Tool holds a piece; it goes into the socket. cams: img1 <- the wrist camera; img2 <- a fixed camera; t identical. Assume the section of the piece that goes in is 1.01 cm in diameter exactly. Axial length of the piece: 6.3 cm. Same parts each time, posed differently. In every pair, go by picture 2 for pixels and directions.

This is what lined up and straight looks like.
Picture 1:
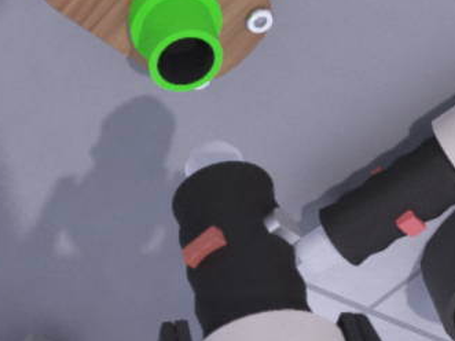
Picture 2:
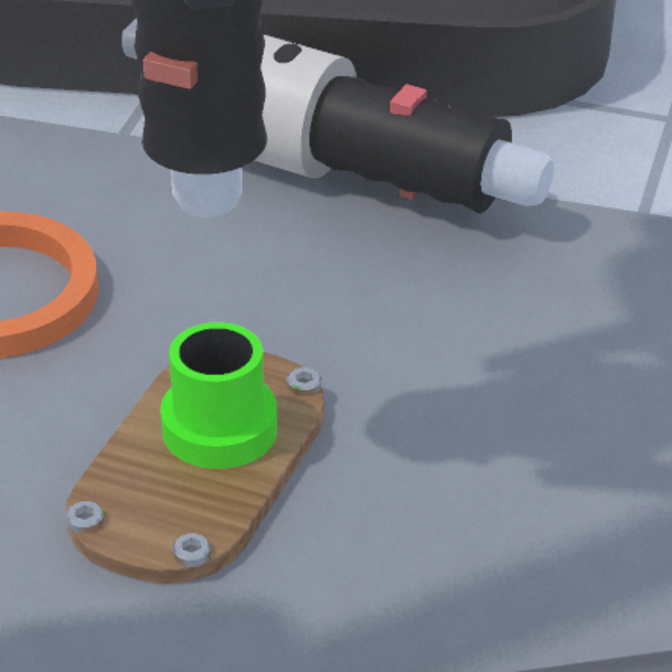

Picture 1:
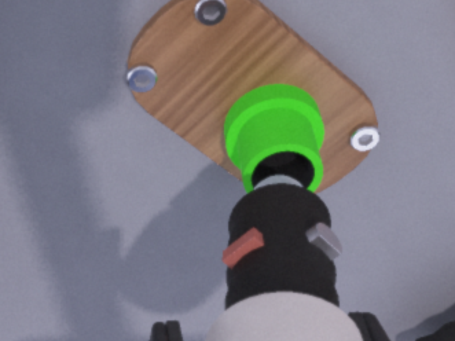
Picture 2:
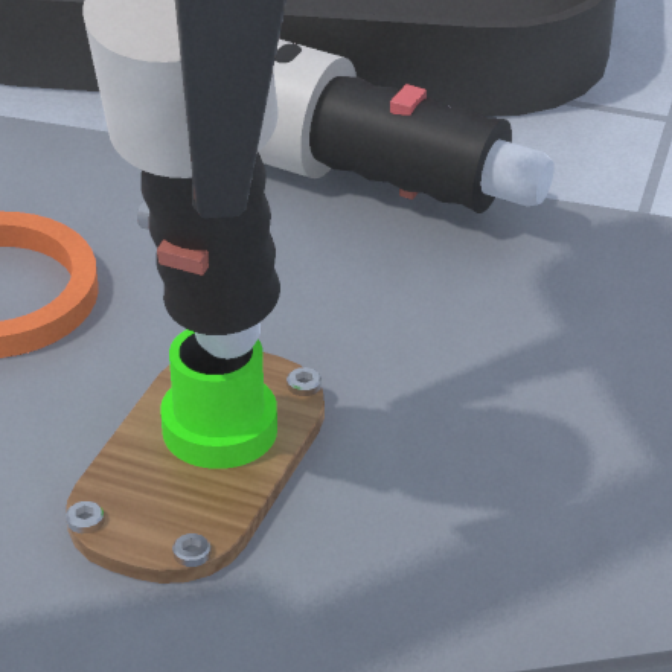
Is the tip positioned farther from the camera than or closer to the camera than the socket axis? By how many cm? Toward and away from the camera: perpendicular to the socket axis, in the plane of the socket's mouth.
0.0 cm
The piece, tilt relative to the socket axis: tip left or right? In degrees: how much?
right, 5°
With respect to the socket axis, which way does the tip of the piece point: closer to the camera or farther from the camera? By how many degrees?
farther, 9°
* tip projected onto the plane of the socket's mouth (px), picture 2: x=230, y=352

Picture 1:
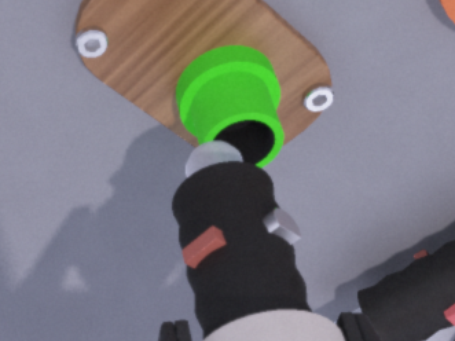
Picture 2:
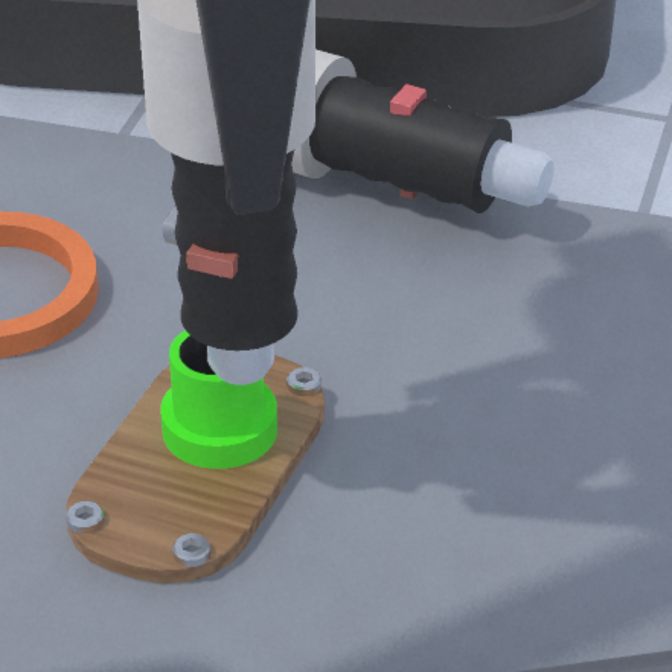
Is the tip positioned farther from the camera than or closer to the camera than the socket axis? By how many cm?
closer, 0.4 cm
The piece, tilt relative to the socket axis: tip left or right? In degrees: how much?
0°
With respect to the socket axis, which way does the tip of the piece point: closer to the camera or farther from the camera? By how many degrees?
0°
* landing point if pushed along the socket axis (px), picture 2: x=241, y=368

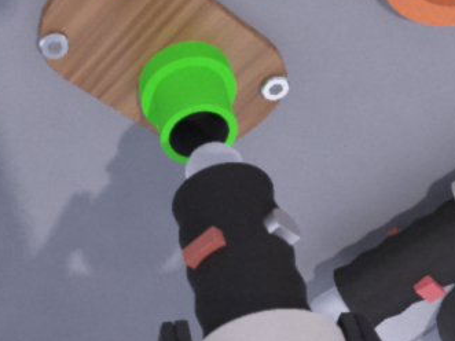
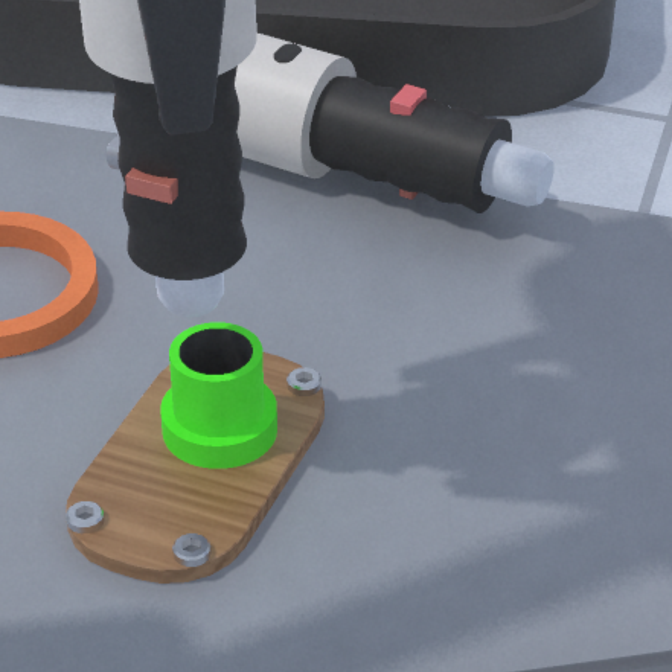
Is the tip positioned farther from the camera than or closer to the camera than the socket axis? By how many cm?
closer, 0.1 cm
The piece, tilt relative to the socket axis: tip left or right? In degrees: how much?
right, 1°
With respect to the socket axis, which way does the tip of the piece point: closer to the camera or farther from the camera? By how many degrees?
0°
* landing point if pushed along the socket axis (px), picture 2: x=195, y=354
